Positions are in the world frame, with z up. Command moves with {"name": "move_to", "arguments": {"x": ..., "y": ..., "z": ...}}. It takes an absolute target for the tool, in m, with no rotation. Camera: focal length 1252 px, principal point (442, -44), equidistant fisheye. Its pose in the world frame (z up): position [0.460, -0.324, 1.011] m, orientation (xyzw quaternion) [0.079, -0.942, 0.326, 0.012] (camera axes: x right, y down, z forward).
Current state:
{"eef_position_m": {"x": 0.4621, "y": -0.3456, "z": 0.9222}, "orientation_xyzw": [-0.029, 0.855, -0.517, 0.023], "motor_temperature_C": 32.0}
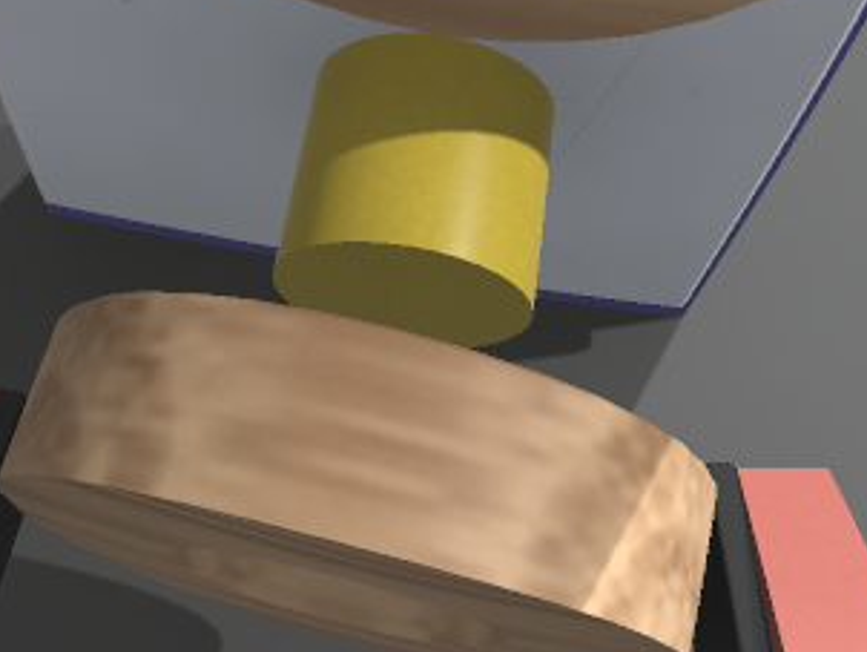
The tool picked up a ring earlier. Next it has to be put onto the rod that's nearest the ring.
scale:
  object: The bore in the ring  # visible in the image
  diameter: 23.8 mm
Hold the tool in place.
{"name": "move_to", "arguments": {"x": 0.4621, "y": -0.3456, "z": 0.9222}}

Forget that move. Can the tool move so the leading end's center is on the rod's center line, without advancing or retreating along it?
{"name": "move_to", "arguments": {"x": 0.4622, "y": -0.3456, "z": 0.9179}}
